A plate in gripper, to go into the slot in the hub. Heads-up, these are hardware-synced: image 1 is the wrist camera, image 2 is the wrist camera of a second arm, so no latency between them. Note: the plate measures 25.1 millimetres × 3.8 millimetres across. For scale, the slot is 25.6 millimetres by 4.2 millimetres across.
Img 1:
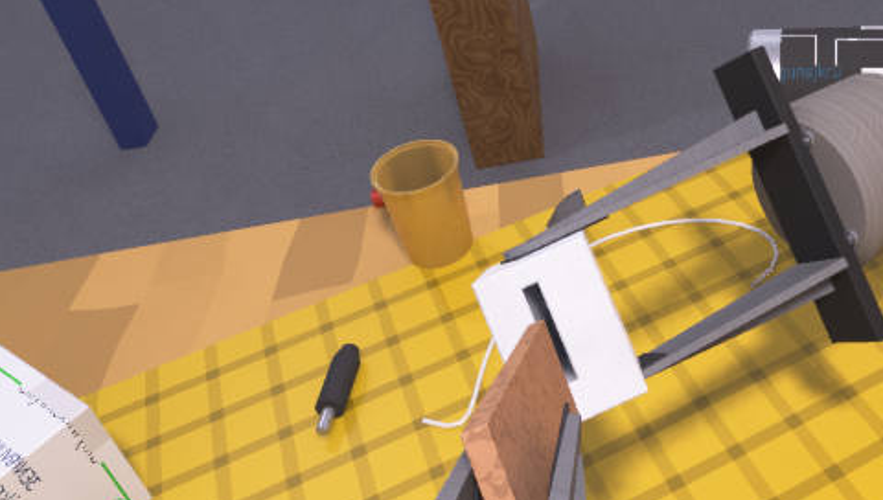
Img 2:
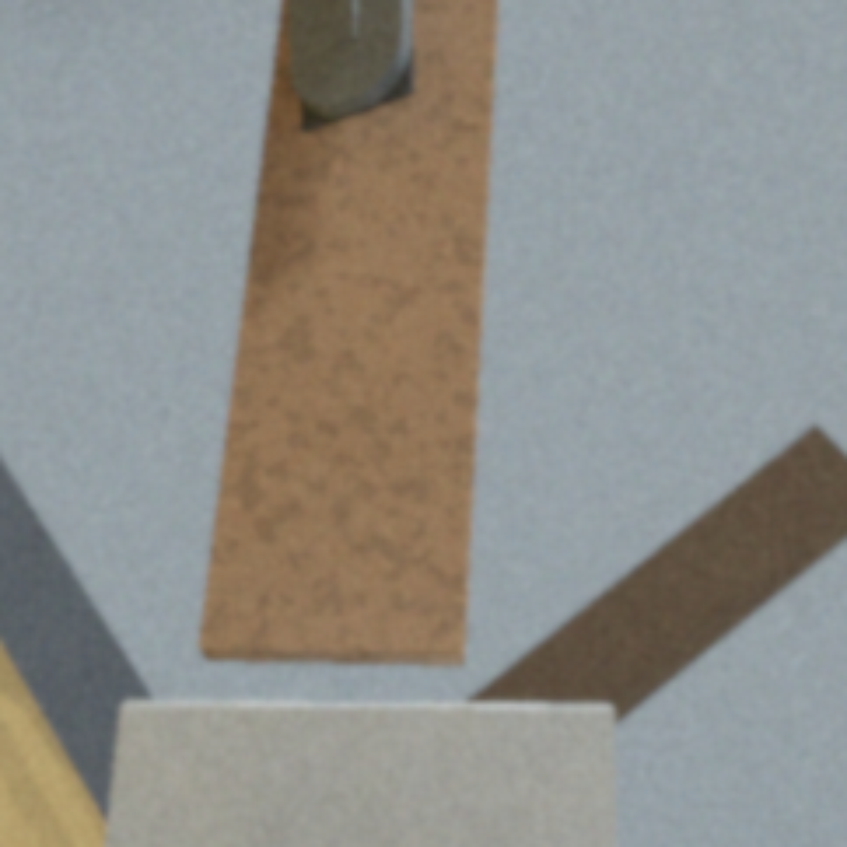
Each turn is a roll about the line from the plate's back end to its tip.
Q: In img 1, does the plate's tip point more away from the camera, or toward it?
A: Away
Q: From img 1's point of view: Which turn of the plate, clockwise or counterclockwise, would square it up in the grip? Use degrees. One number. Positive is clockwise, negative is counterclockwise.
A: 23
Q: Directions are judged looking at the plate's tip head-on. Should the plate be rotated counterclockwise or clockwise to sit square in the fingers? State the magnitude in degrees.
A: Counterclockwise, 23°
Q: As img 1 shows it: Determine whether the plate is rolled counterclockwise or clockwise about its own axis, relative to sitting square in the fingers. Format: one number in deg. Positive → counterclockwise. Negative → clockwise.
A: 23
